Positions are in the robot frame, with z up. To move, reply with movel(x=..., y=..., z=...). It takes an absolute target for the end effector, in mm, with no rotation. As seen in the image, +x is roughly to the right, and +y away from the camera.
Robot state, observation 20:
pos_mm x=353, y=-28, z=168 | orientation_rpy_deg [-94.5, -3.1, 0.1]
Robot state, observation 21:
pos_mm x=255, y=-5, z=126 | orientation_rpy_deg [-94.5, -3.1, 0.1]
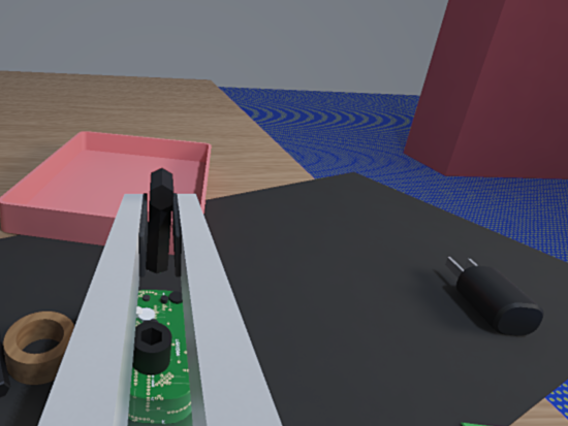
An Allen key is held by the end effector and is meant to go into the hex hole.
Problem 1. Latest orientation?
[-94.5, -3.1, 0.1]
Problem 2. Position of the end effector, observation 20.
x=353, y=-28, z=168
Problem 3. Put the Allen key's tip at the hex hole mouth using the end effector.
movel(x=255, y=-1, z=89)
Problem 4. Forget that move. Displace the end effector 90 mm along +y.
movel(x=255, y=85, z=126)
